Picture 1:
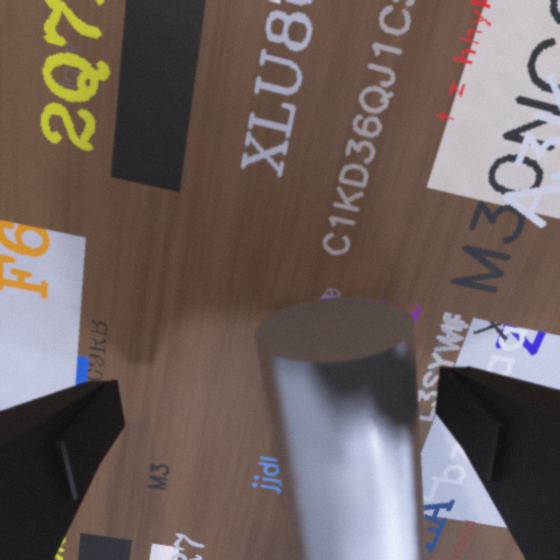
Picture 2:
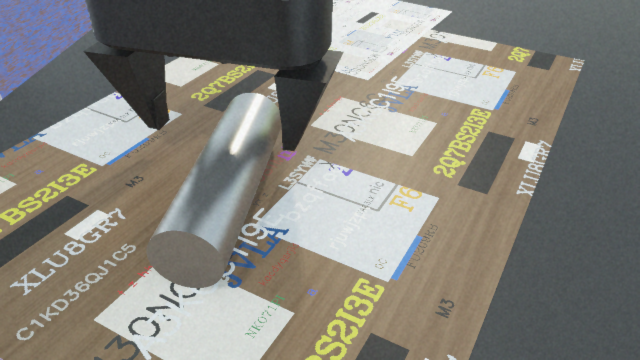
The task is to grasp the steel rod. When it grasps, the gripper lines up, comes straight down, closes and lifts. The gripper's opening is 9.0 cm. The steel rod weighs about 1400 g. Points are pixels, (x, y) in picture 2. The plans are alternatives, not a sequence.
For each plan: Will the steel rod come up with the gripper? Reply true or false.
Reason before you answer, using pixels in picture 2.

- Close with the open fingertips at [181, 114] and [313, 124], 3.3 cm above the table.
Way in: clear.
The fingers overlap it by 0.7 cm from their tips.
They meet a corner or a slope.
That's too steep for friction to hold.
Answer: false

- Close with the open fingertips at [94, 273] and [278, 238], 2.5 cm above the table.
Way in: clear.
The fingers overlap it by 1.6 cm from their tips.
They meet a corner or a slope.
That's too steep for friction to hold.
Answer: false
